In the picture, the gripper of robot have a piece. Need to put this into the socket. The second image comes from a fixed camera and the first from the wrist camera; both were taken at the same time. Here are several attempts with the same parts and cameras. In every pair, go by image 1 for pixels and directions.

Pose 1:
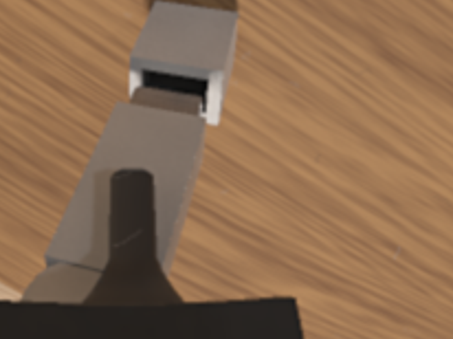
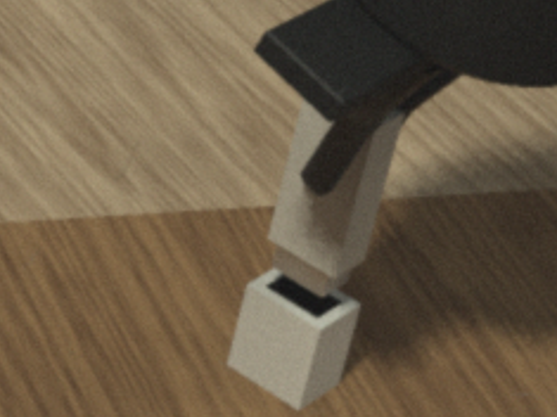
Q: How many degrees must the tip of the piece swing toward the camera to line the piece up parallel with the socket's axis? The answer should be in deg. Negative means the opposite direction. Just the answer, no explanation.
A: 0

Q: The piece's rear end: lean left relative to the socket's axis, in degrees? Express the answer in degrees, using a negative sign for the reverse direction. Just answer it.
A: 0

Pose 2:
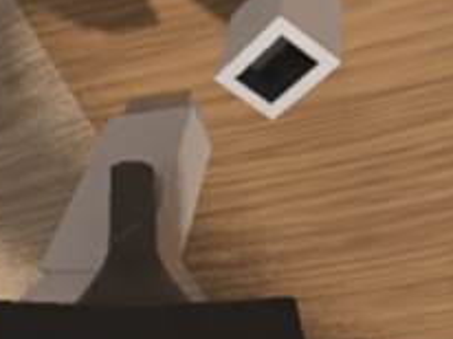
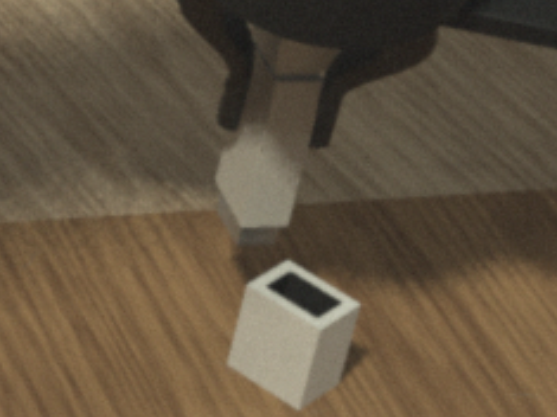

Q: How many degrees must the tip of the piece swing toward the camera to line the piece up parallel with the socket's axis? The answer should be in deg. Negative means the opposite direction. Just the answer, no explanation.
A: 0

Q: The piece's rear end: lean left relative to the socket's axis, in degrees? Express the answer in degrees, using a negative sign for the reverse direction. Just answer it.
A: 0

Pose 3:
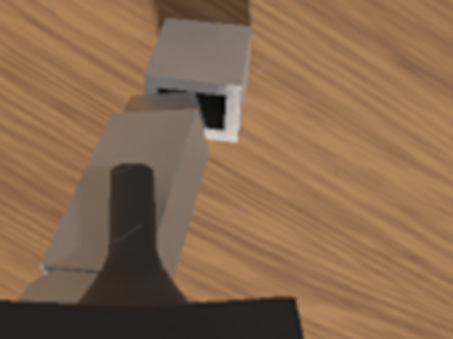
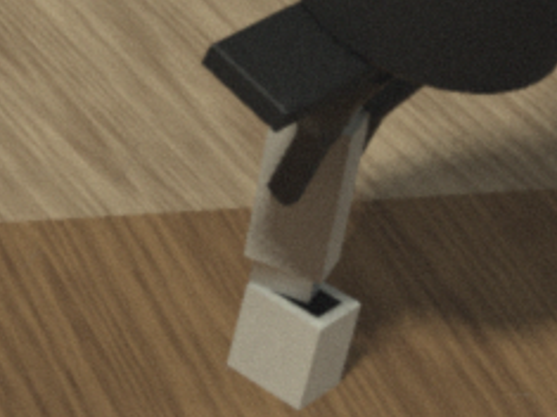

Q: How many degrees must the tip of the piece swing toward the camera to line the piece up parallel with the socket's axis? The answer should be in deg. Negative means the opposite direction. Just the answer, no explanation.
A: -2

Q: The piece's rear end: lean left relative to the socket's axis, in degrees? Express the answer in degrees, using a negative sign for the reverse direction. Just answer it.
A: +1

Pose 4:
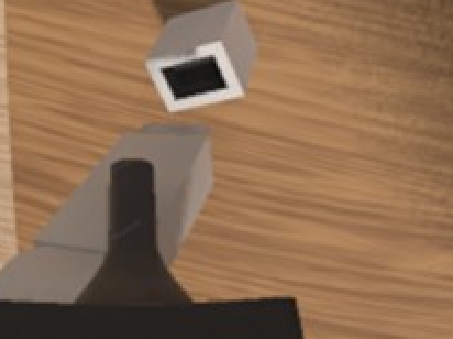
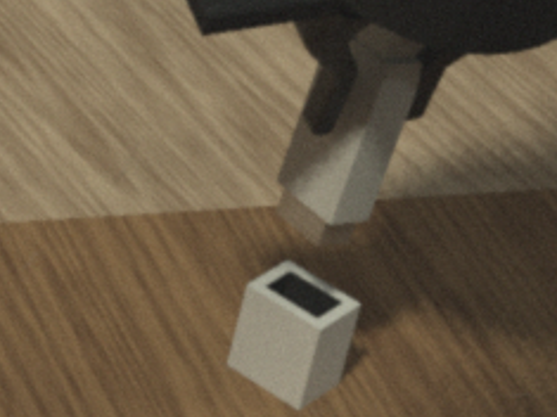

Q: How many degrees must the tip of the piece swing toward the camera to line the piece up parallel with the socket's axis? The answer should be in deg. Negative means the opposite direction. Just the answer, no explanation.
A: +7

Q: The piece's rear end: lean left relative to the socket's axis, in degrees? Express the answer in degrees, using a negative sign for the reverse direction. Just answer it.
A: +6

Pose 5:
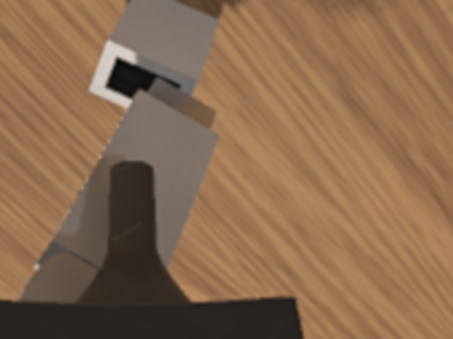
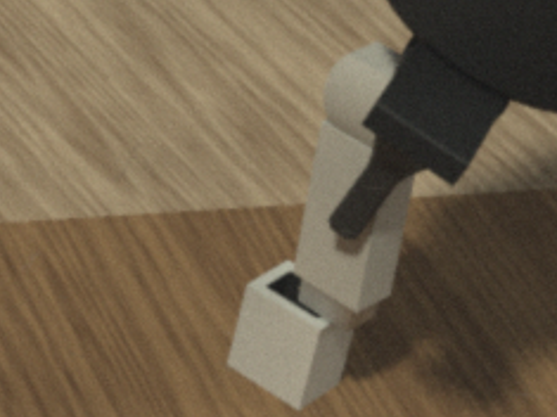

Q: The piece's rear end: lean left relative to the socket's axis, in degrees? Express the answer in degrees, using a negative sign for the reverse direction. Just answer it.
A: +3
